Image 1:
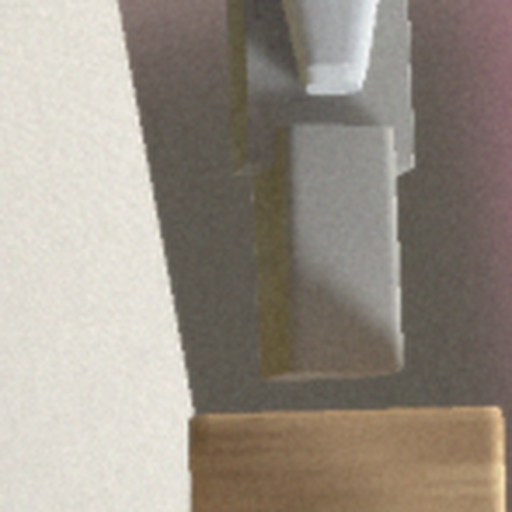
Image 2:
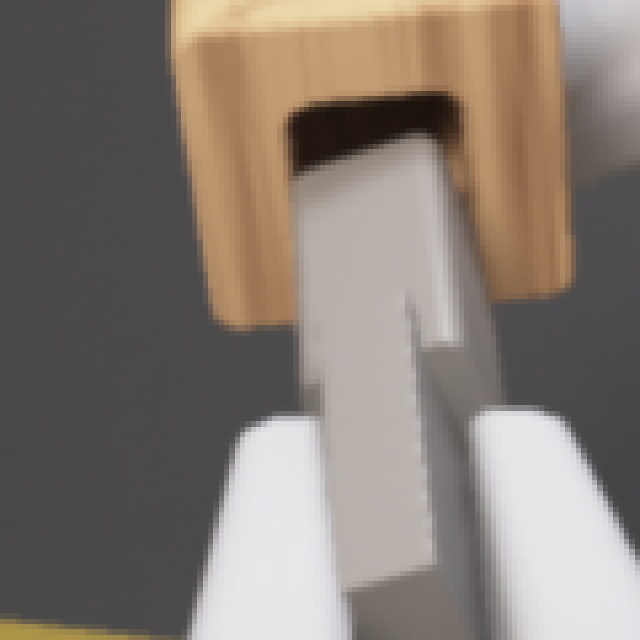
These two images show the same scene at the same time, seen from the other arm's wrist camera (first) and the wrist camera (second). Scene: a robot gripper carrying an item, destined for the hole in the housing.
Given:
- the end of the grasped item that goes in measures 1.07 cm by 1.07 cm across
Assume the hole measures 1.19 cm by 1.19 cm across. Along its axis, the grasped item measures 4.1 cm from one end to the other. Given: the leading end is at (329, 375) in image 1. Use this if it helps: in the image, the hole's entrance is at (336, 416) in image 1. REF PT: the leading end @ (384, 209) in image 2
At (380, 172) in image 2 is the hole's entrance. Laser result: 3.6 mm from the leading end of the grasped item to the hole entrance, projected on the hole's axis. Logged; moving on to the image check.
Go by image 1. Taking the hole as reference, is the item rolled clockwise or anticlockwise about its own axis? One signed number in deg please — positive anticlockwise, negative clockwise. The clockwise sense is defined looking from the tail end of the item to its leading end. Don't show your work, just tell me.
15

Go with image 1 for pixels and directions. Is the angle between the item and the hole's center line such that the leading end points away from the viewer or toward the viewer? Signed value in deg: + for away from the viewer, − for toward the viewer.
0

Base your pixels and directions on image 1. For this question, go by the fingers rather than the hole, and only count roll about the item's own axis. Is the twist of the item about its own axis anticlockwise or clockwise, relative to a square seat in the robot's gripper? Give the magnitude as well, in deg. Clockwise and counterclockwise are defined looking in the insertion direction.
21° anticlockwise

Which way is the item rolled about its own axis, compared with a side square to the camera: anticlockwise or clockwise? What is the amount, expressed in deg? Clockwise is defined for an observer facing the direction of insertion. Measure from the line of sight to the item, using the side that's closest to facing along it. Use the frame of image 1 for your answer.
19° anticlockwise
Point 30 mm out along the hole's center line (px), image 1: (326, 80)
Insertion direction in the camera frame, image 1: [0.03, 1.00, -0.05]
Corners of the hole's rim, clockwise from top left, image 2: (285, 112), (460, 93), (471, 230), (303, 248)
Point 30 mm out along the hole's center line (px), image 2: (413, 475)
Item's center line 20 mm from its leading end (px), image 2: (405, 410)
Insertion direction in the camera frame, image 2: [-0.05, -0.59, 0.80]
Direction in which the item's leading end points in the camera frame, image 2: [-0.04, -0.60, 0.80]
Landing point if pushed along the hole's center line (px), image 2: (381, 178)
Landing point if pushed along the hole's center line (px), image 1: (331, 416)

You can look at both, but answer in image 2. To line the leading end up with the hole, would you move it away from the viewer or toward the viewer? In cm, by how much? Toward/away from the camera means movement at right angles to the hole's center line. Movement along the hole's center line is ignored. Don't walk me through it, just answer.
0.05 cm toward

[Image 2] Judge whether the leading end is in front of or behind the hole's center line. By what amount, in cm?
0.05 cm behind
